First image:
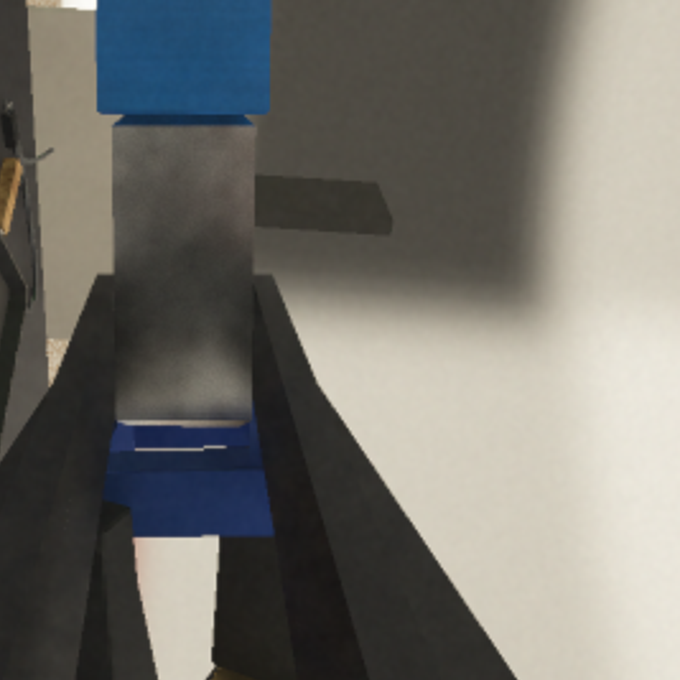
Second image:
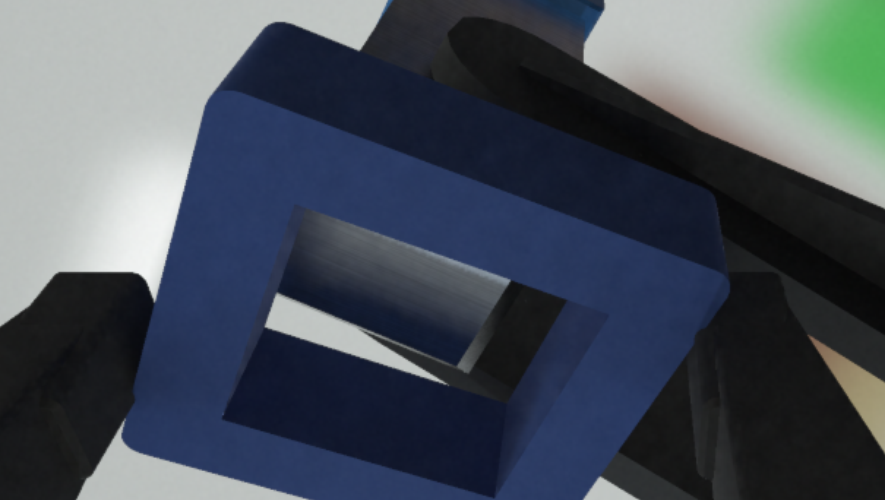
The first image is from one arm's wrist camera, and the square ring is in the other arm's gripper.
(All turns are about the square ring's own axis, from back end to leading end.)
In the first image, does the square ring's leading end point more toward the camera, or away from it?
toward

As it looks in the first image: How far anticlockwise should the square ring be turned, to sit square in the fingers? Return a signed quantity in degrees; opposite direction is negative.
-25

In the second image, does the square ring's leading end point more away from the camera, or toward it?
away

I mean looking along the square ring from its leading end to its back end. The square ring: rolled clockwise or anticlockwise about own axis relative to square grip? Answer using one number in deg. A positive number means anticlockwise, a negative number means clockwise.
25

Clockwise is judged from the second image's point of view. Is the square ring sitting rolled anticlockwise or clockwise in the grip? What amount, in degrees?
25° clockwise

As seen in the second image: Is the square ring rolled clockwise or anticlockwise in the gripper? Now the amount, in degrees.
25° clockwise
